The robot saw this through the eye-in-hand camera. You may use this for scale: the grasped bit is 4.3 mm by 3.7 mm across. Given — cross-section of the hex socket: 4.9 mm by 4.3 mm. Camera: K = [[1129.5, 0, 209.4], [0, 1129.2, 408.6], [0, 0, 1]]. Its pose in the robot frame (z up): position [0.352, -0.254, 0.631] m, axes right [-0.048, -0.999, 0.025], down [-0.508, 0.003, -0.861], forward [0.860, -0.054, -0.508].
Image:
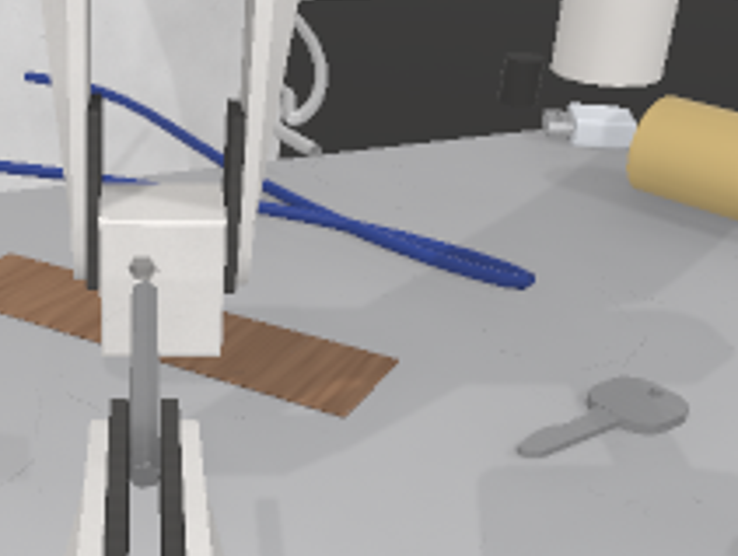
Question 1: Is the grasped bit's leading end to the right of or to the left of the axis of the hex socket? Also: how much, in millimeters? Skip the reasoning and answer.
Right, 0.3 mm
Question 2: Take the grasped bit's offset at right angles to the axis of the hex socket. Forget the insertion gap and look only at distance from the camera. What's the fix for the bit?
Move it away from the camera.
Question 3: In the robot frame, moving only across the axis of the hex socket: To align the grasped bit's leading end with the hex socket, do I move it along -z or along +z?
-z
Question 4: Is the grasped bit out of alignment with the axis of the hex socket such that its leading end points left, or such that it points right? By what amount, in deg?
Left, 0.1 degrees
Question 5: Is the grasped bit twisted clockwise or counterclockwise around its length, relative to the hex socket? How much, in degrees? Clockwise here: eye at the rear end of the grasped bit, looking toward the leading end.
Can't tell exactly from this view: probably between 8.0 degrees counterclockwise and 46.0 degrees counterclockwise. A closer look or another angle would help.
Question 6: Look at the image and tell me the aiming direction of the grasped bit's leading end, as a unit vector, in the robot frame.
[1.00, 0.00, 0.07]
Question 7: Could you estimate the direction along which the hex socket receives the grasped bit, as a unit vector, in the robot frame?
[1.00, 0.00, 0.07]
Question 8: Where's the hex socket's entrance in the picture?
(142, 270)
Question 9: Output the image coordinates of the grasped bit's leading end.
(144, 290)
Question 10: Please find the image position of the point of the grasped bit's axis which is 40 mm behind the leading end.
(144, 435)
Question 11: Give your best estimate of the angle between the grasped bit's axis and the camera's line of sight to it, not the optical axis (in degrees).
28.5 degrees
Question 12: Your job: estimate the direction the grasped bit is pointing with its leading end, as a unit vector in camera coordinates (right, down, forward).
[-0.05, -0.57, 0.82]
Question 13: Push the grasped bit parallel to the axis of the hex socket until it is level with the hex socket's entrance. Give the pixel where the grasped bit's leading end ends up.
(144, 249)
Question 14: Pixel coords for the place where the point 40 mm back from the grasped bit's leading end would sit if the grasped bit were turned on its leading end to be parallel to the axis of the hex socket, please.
(143, 435)
